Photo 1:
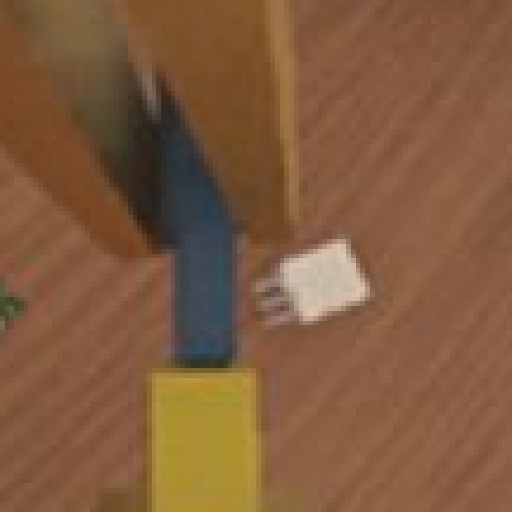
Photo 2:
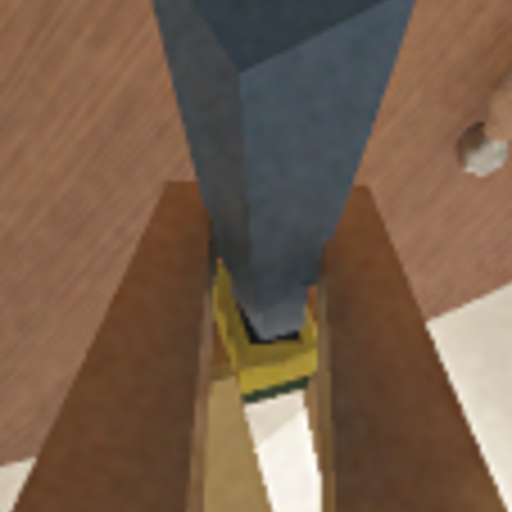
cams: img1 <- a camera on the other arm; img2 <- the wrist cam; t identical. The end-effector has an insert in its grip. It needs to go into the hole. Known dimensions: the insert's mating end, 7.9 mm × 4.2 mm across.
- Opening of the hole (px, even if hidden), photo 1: (203, 382)
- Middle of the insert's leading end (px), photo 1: (203, 371)
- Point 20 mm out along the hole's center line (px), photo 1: (203, 168)
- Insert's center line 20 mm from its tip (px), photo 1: (202, 164)
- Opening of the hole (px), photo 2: (264, 308)
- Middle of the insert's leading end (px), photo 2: (265, 308)
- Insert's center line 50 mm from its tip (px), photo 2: (269, 67)
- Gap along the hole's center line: 1.0 mm
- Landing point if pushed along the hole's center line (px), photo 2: (264, 310)
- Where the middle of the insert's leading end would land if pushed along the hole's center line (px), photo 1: (203, 381)
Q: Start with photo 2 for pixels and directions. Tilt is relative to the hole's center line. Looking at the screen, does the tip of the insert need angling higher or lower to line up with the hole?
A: Higher
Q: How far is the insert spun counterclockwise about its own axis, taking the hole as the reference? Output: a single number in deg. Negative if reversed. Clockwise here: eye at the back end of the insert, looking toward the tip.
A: 13
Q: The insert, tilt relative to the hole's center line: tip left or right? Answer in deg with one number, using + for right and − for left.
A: 1
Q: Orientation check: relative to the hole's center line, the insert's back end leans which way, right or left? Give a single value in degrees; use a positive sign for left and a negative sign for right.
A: 1
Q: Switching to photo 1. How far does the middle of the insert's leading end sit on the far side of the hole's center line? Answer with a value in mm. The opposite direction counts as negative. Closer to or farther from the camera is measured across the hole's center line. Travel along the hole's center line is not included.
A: -0.3
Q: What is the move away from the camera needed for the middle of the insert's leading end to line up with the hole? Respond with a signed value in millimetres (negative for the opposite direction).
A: 0.3
